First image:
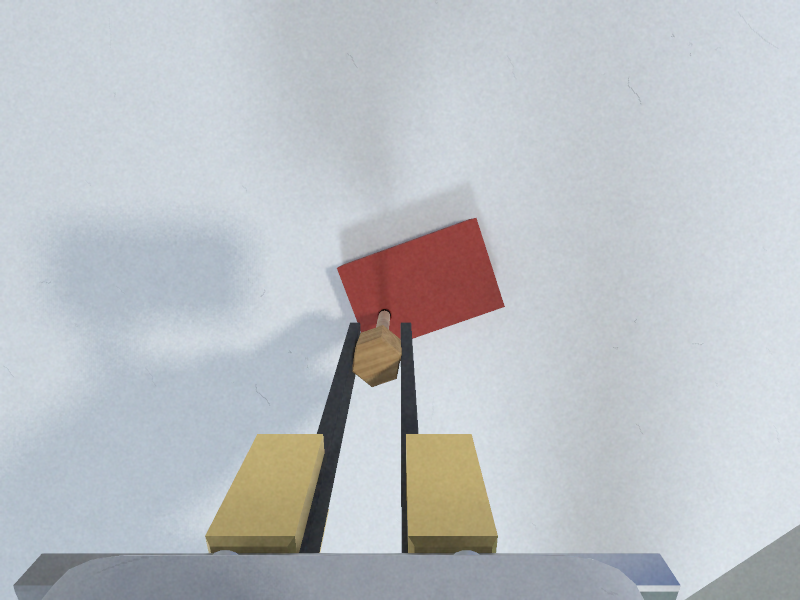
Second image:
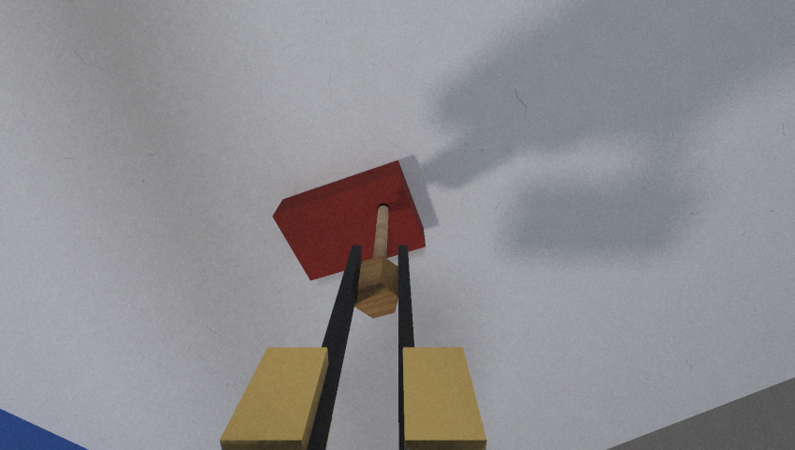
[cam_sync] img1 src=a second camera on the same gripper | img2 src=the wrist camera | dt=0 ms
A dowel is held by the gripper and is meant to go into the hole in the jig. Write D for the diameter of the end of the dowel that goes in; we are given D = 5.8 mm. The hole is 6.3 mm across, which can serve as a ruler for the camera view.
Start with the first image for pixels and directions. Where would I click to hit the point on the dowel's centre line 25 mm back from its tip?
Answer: (382, 327)
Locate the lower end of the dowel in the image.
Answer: (384, 316)
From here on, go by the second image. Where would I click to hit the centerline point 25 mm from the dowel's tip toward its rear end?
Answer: (381, 234)
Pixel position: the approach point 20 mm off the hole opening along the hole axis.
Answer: (382, 227)
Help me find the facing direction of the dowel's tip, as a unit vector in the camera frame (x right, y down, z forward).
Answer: [0.00, -0.49, 0.87]
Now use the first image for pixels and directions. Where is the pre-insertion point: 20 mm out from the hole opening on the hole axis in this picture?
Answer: (383, 324)
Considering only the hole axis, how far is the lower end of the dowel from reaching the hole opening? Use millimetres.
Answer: 1 mm
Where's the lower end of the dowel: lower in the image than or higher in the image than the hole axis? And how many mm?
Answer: 0 mm
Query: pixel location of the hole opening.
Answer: (384, 315)
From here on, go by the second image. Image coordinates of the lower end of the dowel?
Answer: (383, 210)
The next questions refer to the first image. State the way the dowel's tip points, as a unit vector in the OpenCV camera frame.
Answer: [0.00, -0.17, 0.99]
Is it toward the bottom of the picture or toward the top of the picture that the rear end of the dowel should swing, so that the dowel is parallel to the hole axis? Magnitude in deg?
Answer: 0°
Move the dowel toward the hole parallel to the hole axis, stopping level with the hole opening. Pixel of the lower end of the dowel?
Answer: (384, 315)
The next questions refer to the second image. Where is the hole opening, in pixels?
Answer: (383, 209)
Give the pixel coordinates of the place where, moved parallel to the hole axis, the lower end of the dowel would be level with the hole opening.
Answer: (383, 209)
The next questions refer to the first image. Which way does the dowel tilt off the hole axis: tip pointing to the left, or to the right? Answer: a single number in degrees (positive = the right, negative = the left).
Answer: 0
